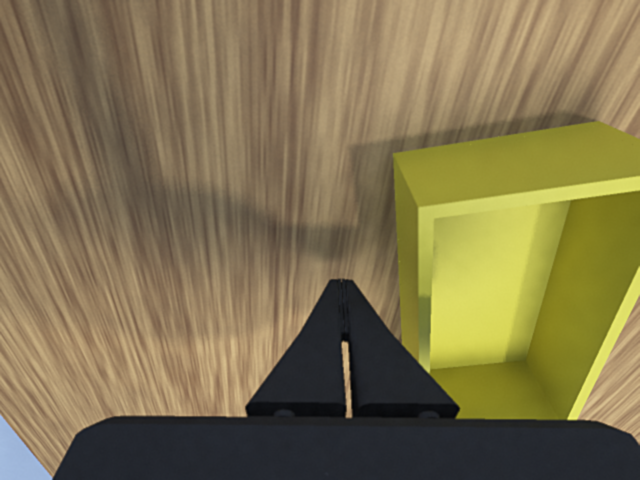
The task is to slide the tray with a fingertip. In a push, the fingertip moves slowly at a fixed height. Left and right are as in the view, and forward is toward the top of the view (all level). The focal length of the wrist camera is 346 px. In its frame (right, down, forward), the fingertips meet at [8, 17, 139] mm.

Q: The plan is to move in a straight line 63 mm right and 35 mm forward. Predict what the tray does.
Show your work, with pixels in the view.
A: The push goes from [340, 283] to [527, 207].
In the view, it goes mostly right.
The center of mass is at [488, 301]. Projected to the push's height, it's at [485, 296].
The push's line passes above the center of mass.
Pushing right, above the center of mass, turns it clockwise.
Answer: It slides, and turns clockwise by about 40° (seen from above).
